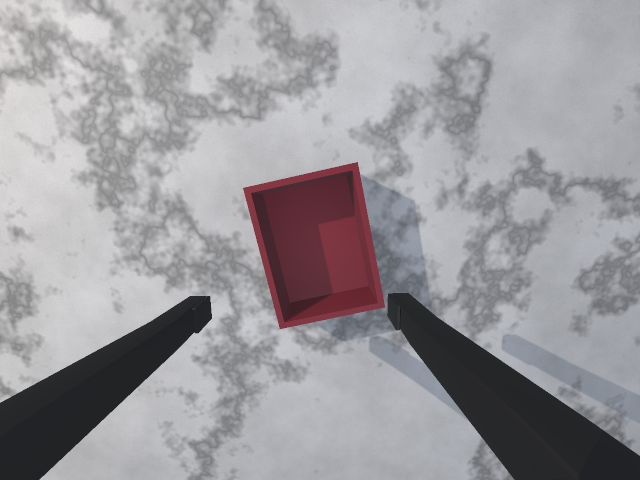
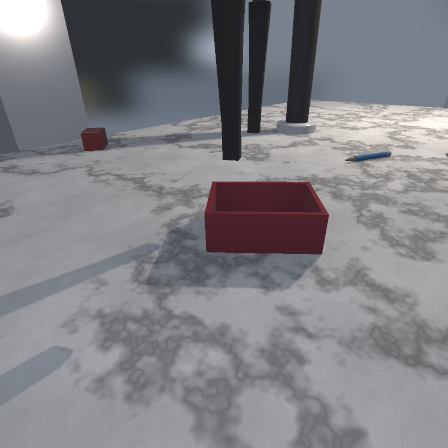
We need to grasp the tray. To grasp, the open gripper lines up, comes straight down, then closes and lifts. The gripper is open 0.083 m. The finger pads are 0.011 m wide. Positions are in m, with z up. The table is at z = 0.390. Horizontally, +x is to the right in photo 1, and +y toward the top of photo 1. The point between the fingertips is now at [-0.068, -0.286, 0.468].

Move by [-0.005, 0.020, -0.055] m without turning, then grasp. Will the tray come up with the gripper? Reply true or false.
false

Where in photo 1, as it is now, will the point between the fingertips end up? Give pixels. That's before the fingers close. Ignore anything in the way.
[298, 244]

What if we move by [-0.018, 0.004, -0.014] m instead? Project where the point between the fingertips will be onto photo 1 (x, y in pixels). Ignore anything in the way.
[266, 287]

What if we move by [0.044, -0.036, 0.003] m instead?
[390, 379]
